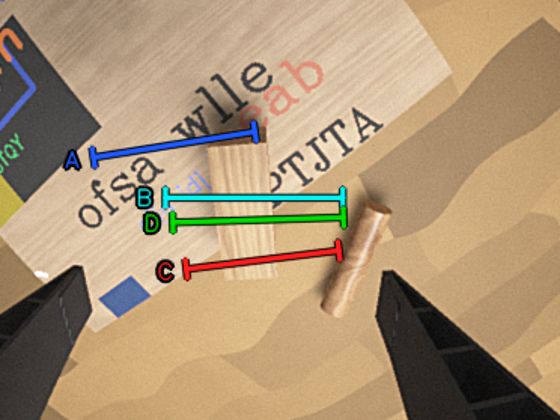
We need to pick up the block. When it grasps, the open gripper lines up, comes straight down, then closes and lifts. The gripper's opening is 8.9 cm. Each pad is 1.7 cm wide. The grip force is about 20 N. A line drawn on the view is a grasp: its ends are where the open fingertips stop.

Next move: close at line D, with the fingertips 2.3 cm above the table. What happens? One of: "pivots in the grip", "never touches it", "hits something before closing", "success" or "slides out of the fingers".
success
